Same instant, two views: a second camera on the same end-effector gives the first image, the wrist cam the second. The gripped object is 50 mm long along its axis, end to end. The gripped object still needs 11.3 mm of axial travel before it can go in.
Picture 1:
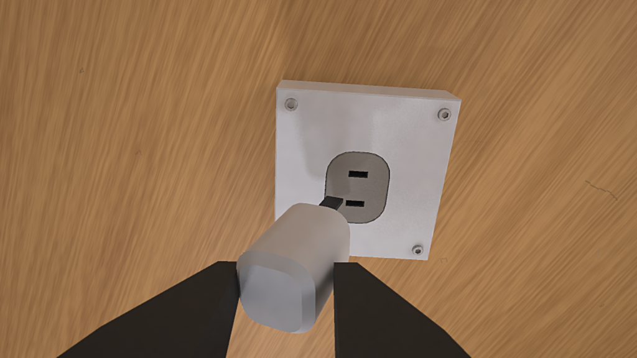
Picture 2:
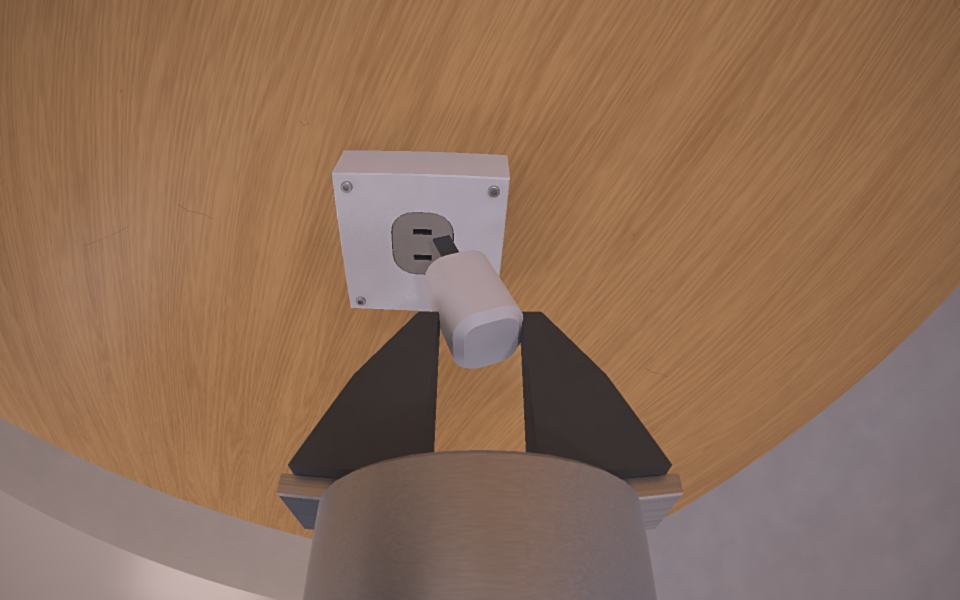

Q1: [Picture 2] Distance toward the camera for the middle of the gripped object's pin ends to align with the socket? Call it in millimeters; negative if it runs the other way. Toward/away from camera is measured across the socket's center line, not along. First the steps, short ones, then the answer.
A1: Picture 2: tip at (441,251), socket at (422,244)
Picture 1: tip at (335,213), socket at (356,189)
Let g be the gap along the axis, d the offset away from picture 2's camera, and s the offset to the right in picture 2
s ≈ 7.8 mm
In picture 2 it looks 1.4 mm out along the axis: 0.59 g + 0.8 d - 0.03 s = 1.4
In picture 1 it looks 7.5 mm out along the axis: 0.42 g - 0.84 d - 0.34 s = 7.5
Solving: g = 11.4 mm, d = -6.4 mm
Answer: -6.4
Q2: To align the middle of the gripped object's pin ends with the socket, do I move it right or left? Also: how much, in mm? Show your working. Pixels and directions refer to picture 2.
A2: Tip at (441,251), socket at (422,244)
Gap along the axis ≈ 11.3 mm
Pushed straight in, it lands at (443,234)
Its miss has a component of 19.5 px right
Scale that way ≈ 2.51 px/mm
Offset = 19.5 / 2.51 = 7.8 mm
Answer: left, 7.8 mm
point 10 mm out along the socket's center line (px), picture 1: (358,200)
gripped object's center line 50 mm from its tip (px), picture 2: (491,343)
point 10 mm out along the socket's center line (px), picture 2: (420,260)
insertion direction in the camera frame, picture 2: [0.00, -0.67, 0.74]
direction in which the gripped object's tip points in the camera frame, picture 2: [-0.36, -0.63, 0.69]
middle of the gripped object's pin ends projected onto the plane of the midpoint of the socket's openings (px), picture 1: (334,200)
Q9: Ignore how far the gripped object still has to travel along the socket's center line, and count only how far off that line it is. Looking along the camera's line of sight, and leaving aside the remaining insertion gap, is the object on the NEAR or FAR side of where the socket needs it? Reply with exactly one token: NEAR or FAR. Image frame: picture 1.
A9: FAR
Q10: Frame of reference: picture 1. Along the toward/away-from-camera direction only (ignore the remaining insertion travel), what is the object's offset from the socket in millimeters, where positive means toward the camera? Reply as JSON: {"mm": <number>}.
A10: {"mm": -3.8}
